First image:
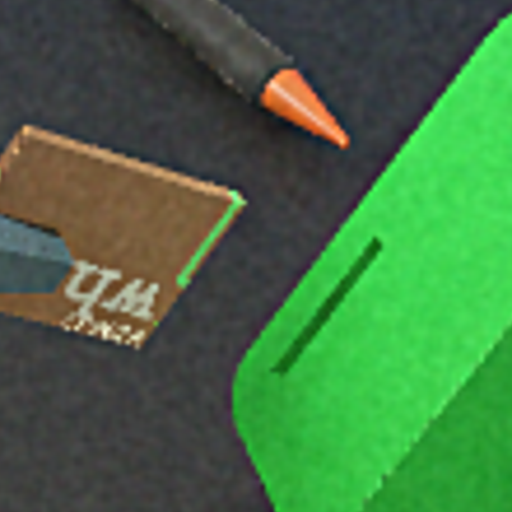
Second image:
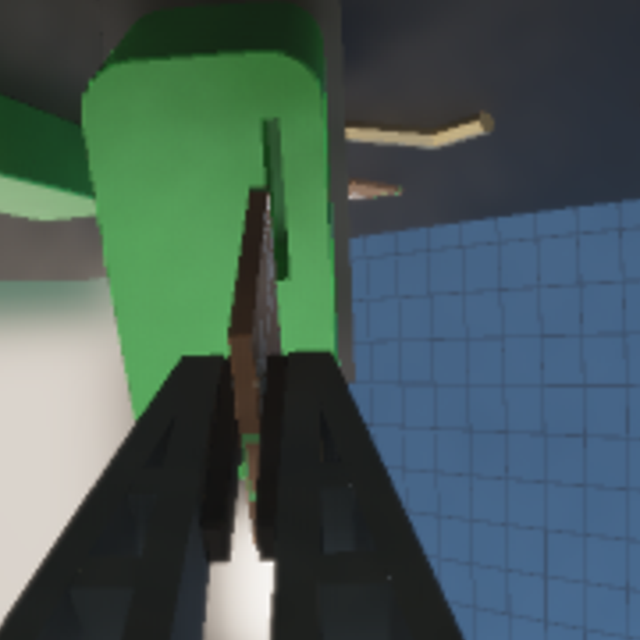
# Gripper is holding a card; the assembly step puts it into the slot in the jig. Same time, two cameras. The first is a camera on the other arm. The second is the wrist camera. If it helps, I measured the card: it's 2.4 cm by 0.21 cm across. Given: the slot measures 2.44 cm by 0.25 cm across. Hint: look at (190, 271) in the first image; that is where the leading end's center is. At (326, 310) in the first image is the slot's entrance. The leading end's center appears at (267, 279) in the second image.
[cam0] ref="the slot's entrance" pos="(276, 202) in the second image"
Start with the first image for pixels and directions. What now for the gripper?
It's lined up and straight, so slide it straight in.
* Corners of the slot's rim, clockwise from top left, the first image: (376, 234), (383, 247), (277, 384), (270, 371)
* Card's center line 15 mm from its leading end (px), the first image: (91, 243)
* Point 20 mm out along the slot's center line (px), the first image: (205, 275)
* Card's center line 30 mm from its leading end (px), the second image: (253, 437)
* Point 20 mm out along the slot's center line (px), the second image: (269, 269)
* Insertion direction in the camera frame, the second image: [0.00, -0.55, 0.83]
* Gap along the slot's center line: 22.5 mm
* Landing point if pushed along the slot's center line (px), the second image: (274, 202)
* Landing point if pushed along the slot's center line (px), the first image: (326, 310)
